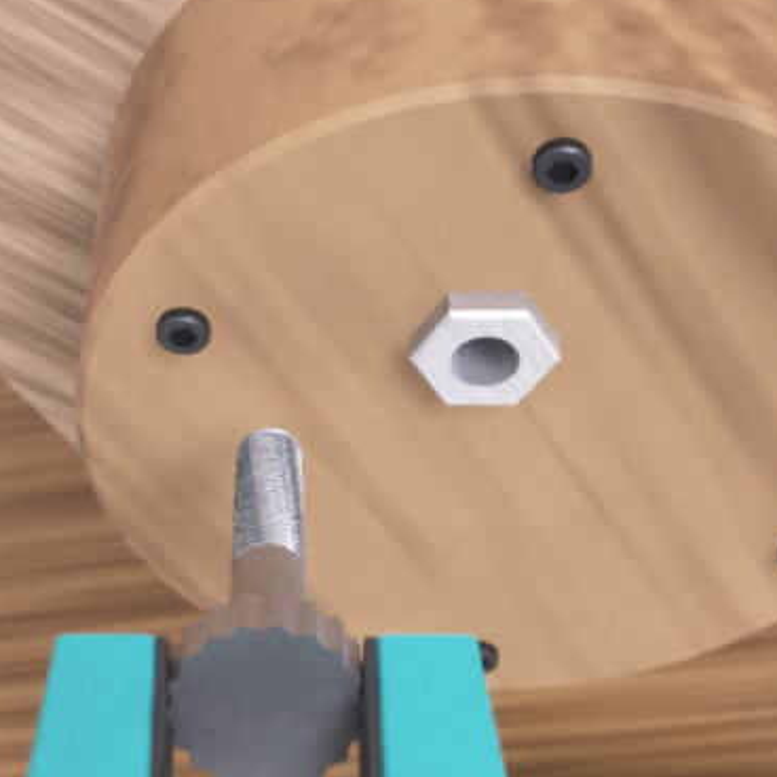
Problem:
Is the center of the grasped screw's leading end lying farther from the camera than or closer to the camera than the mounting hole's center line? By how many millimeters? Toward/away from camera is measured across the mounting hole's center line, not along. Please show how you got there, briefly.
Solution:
Tip at [269, 455], mounting hole at [484, 362]
Gap along the axis ≈ 5.9 mm
Pushed straight in, it lands at [271, 407]
Its miss has a component of 42.8 px farther from the camera
Scale that way ≈ 7.82 px/mm
Offset = 42.8 / 7.82 = 5.5 mm
So: farther, 5.5 mm
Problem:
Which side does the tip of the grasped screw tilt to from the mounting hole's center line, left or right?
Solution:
left
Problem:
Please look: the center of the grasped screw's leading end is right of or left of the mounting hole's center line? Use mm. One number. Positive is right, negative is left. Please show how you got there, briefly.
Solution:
Tip at [269, 455], mounting hole at [484, 362]
Gap along the axis ≈ 5.9 mm
Pushed straight in, it lands at [271, 407]
Its miss has a component of 213.5 px left
Scale that way ≈ 11.22 px/mm
Offset = 213.5 / 11.22 = 19.0 mm
So: -19.0
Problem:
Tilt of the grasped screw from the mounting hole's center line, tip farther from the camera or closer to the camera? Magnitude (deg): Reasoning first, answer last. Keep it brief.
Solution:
If it were straight, the grasped screw would be seen about 48° from end-on
It's seen about 27° from end-on
Its tail end leans 48 - 27 = 21° closer to the camera, so its tip points farther from the camera
So: farther, 21°
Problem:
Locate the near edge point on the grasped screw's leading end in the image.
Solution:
[267, 426]
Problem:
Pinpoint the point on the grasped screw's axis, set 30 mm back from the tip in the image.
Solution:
[266, 639]
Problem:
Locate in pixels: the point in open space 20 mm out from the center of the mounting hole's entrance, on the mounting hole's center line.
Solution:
[494, 538]
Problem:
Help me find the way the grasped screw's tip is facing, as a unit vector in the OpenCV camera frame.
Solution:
[0.01, -0.52, 0.85]
